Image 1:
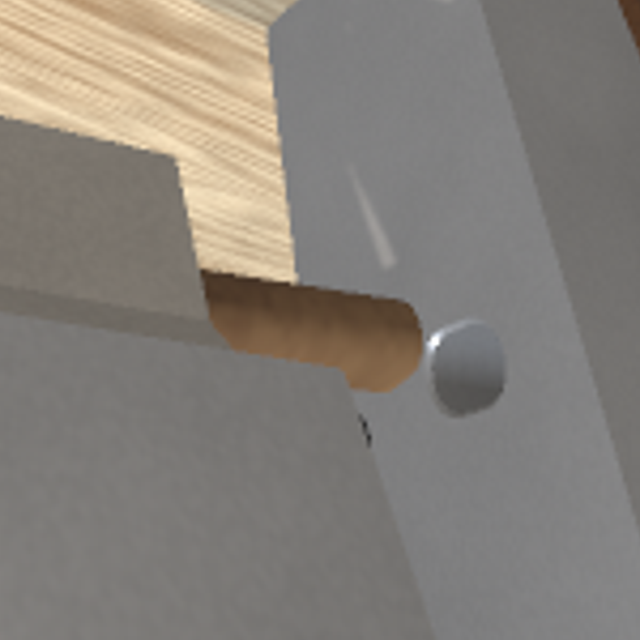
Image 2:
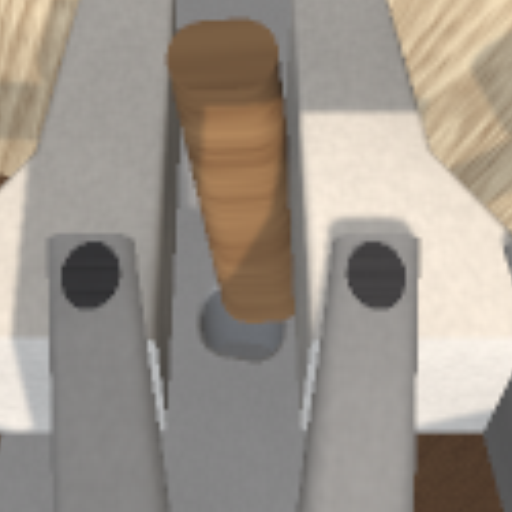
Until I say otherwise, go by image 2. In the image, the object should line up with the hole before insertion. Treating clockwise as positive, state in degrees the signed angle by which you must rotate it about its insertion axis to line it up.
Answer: +7.9°
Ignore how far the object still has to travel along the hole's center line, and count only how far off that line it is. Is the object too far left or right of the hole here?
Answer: right
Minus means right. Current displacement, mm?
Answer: -3 mm
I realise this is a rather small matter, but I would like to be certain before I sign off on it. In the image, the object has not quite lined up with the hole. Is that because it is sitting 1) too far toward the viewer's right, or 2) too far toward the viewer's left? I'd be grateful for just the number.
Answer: 1
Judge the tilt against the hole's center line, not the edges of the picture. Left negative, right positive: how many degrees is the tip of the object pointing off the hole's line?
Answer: 3.4°
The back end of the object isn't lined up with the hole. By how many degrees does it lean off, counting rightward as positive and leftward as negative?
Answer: -3.4°
